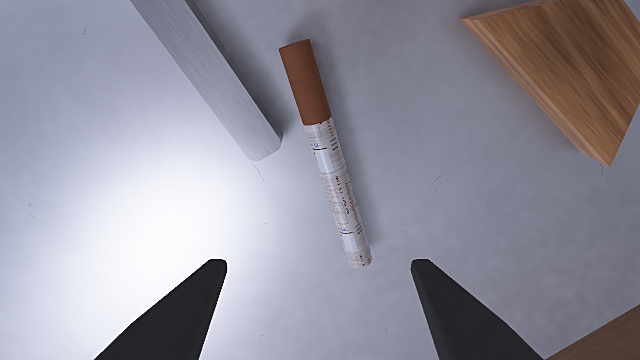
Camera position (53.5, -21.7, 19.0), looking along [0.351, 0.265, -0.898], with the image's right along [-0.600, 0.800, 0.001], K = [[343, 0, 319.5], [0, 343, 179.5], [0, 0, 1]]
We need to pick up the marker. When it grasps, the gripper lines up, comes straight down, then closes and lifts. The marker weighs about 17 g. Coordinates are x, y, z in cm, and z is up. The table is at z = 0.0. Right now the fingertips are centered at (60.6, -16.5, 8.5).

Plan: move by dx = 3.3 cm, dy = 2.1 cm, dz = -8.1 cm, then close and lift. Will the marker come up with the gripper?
Yes

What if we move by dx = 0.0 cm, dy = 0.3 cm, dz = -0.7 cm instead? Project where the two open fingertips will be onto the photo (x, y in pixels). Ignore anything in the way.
(237, 257) and (411, 257)

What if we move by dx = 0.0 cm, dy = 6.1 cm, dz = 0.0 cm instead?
(349, 331) and (513, 331)
